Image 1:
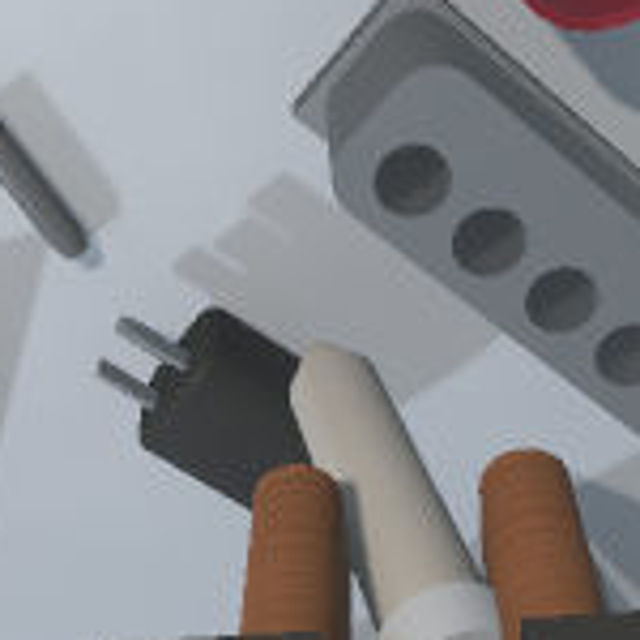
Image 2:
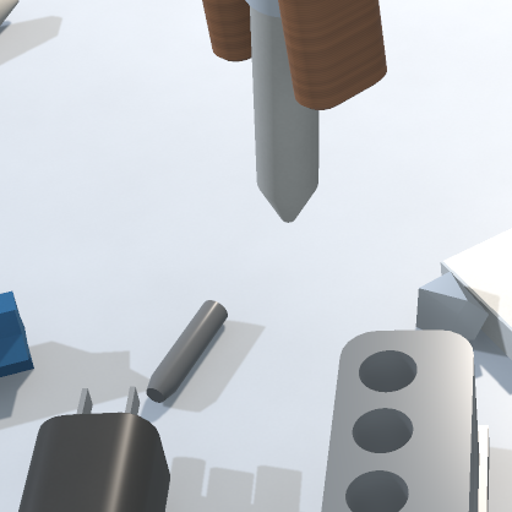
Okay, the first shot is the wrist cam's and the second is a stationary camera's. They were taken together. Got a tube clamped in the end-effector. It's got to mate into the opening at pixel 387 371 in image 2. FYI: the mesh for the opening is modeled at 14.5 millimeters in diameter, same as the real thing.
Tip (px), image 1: [317, 350]
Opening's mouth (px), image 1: [412, 181]
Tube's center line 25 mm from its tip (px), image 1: [355, 436]
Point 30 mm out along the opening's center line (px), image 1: [429, 251]
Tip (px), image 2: [288, 217]
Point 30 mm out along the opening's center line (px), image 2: [377, 280]
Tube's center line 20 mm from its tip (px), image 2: [287, 156]
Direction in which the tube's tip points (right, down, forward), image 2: [-0.09, 0.61, 0.79]
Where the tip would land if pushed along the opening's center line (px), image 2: [309, 350]
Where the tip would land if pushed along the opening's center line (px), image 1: [312, 235]
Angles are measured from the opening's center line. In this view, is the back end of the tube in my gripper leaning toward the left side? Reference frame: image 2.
No
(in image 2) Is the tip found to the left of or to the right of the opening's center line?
Left
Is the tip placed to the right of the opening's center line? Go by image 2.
No
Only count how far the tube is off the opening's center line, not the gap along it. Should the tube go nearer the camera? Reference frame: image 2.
Yes
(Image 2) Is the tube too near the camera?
No
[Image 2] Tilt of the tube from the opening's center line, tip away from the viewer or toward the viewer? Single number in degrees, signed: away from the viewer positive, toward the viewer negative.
9.4
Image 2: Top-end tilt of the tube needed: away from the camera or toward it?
The top end needs tilting 9.4° away from the camera.
